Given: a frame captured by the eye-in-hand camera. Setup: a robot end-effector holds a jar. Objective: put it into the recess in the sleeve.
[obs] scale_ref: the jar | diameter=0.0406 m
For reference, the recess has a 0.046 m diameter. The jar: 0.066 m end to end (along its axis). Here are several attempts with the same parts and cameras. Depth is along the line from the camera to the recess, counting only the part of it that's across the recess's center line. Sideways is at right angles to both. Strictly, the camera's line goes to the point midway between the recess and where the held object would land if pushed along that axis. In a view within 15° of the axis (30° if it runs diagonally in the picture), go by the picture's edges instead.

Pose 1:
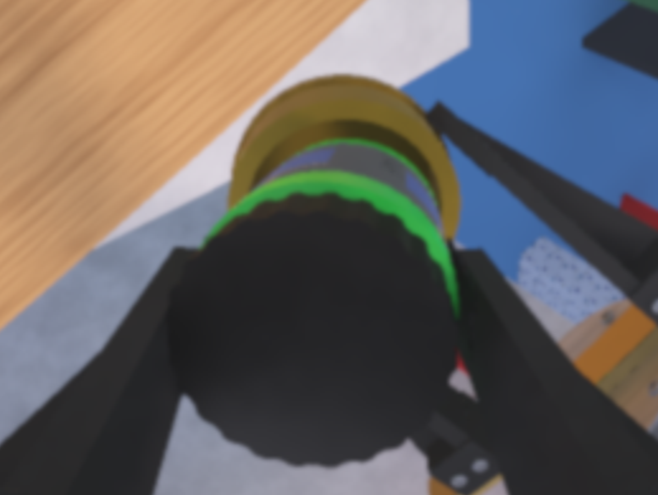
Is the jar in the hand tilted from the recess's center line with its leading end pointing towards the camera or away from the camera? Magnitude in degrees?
Away, 10°
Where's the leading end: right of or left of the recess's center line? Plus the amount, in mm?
0 mm
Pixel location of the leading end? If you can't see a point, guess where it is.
(347, 226)
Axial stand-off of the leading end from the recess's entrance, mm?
7 mm

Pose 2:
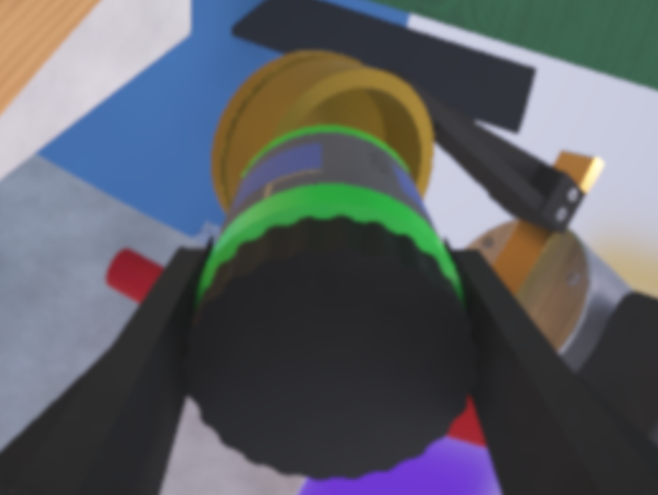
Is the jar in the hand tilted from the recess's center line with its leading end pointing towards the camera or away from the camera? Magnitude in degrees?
Away, 30°
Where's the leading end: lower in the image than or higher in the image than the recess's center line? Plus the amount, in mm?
Lower, 11 mm
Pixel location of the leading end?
(326, 211)
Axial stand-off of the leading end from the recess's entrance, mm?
15 mm

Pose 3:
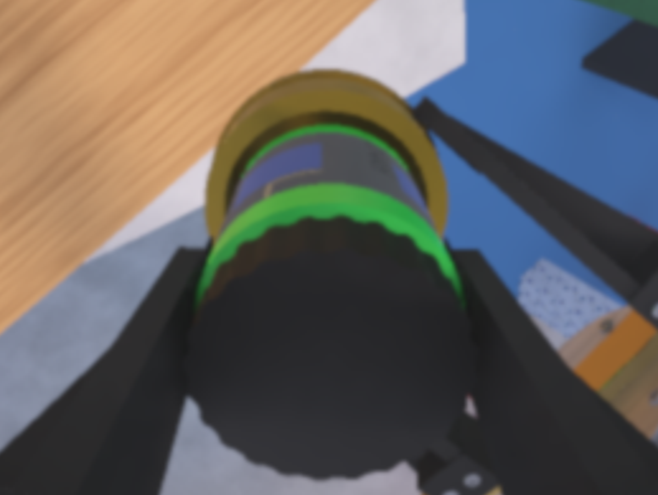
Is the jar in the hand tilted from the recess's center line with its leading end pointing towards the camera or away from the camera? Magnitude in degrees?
0°
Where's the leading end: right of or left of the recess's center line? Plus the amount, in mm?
0 mm
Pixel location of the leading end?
(326, 211)
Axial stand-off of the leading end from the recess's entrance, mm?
1 mm

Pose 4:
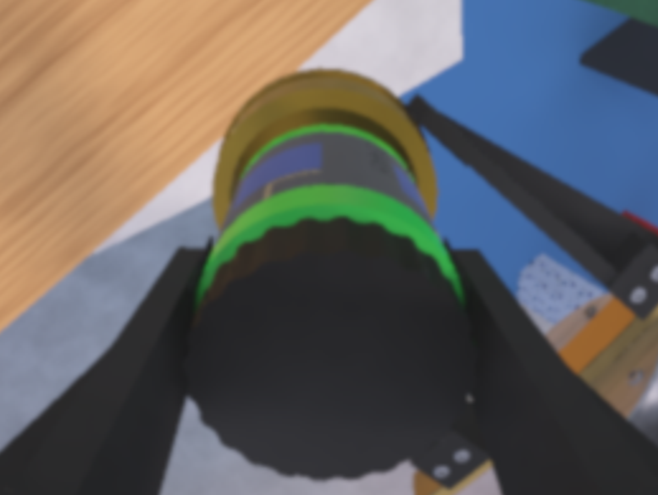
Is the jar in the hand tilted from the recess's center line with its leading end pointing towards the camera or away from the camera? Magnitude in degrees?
0°
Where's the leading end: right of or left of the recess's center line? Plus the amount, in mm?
0 mm
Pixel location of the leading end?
(326, 210)
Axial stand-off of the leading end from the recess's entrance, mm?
13 mm

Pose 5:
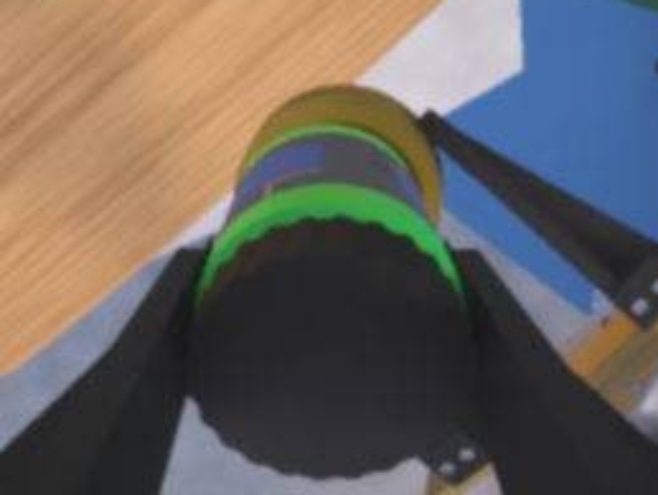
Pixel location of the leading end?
(326, 211)
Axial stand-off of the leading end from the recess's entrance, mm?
26 mm

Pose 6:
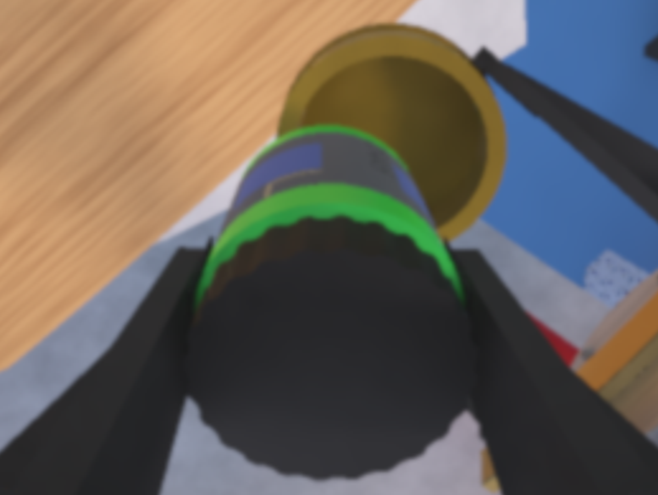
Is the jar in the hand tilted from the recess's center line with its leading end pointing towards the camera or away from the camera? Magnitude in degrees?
Away, 1°
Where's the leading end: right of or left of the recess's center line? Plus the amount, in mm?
Left, 13 mm
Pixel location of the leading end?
(326, 211)
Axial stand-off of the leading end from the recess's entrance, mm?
12 mm
